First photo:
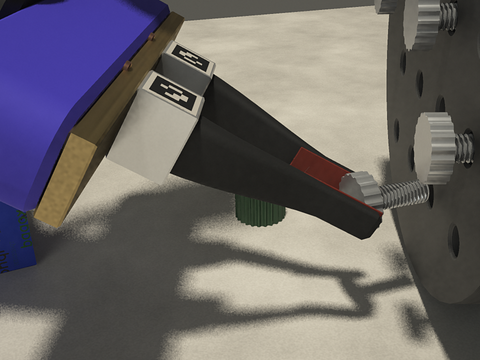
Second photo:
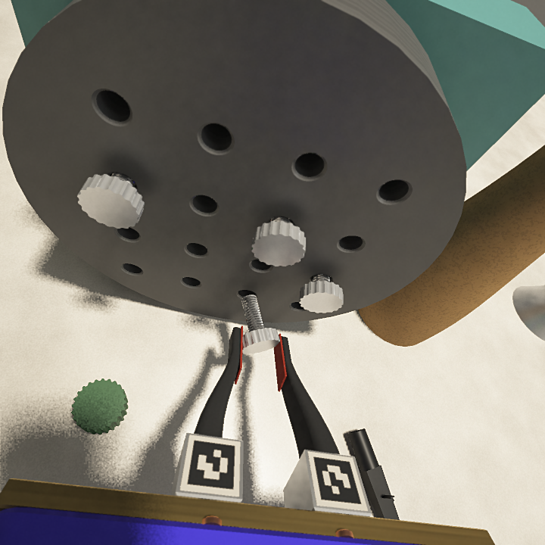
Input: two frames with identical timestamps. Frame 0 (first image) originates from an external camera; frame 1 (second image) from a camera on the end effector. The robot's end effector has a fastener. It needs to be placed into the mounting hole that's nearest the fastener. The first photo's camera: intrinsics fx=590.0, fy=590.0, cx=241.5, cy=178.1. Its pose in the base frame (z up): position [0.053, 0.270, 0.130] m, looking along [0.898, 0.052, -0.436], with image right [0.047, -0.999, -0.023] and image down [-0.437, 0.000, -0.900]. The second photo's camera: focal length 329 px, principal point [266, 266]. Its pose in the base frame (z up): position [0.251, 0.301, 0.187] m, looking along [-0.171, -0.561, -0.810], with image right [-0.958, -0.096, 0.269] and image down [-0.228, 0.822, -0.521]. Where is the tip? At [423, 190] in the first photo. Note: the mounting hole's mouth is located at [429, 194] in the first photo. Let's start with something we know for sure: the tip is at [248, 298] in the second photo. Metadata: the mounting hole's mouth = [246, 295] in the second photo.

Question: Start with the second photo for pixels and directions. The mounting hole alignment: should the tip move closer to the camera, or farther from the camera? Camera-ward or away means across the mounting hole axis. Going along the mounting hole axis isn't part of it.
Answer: Farther
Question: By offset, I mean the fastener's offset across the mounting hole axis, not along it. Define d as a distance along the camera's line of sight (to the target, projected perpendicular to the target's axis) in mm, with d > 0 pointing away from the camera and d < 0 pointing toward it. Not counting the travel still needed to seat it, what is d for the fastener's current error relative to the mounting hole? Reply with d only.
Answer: -2
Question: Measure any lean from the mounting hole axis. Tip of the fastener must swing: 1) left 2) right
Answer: 2
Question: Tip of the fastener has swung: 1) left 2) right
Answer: 1
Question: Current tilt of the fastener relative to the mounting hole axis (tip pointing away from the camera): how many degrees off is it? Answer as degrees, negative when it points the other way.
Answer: -3
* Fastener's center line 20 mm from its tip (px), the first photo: [368, 200]
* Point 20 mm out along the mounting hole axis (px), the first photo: [368, 194]
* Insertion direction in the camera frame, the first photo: [1.00, 0.00, -0.05]
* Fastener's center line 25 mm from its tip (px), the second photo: [260, 345]
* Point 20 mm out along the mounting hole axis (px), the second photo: [241, 331]
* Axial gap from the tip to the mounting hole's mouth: 2 mm
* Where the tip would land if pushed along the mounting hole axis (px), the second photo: [249, 293]
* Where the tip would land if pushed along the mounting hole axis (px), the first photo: [430, 190]
